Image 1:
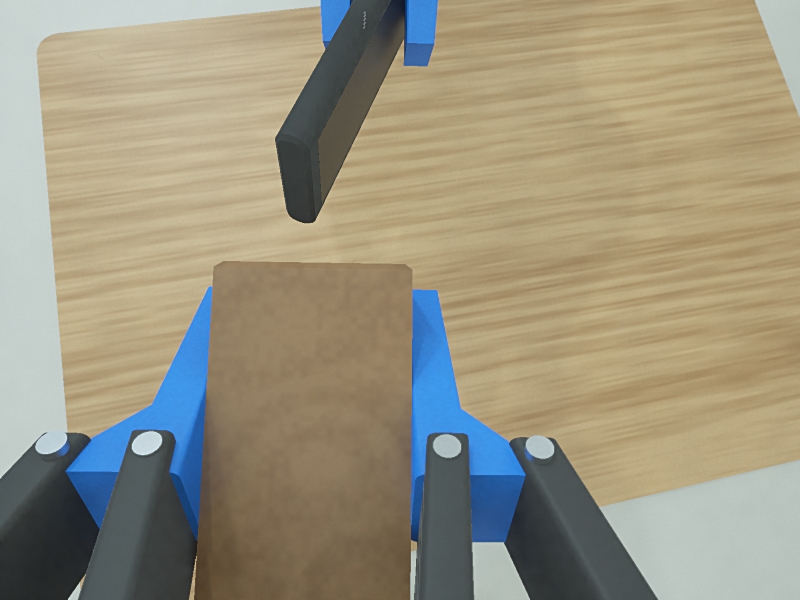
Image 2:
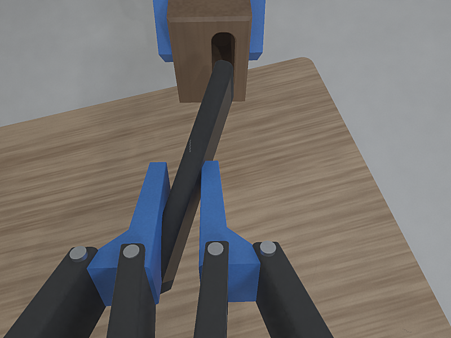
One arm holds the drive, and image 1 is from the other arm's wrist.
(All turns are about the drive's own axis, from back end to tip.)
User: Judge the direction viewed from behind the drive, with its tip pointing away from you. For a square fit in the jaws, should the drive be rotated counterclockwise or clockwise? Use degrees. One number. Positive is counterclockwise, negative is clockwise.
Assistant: -3
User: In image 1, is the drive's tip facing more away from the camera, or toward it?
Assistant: toward
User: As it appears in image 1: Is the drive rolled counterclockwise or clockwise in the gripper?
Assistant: clockwise
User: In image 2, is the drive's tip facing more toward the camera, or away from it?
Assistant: away
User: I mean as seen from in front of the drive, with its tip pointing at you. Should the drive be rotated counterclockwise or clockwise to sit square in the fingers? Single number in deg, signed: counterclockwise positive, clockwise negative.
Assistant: 3
